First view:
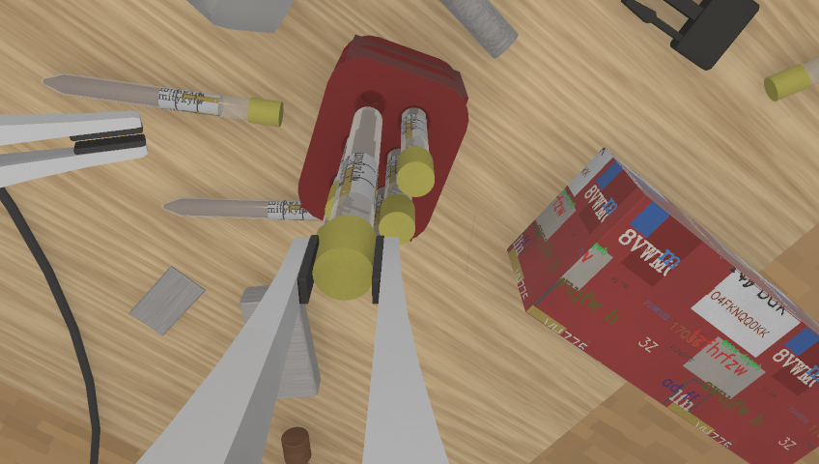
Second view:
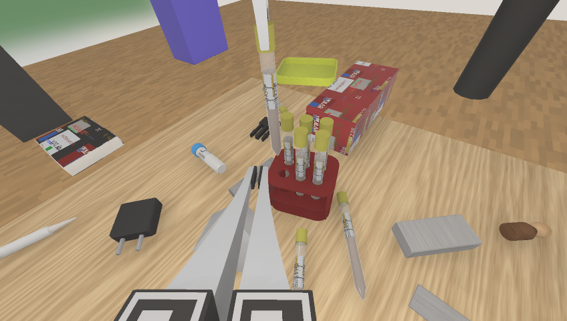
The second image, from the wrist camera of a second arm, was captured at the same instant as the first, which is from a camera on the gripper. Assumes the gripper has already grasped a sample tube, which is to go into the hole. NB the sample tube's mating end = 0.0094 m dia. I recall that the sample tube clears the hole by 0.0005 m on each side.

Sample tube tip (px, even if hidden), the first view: [369, 113]
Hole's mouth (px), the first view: [370, 107]
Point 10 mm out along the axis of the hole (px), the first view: [369, 114]
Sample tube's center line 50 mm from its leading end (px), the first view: [360, 168]
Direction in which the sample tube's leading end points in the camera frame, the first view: [-0.01, -0.46, 0.89]
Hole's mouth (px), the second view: [284, 172]
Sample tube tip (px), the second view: [277, 154]
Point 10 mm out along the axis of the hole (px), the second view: [283, 166]
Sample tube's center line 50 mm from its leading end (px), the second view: [272, 107]
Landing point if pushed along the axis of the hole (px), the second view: [279, 172]
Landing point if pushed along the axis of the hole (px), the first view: [373, 94]

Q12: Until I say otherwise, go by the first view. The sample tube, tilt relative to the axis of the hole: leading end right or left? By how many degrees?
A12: Left, 1°

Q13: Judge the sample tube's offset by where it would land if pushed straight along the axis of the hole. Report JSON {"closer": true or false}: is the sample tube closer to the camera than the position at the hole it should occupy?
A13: {"closer": true}

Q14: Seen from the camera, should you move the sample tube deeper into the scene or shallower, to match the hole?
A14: Deeper
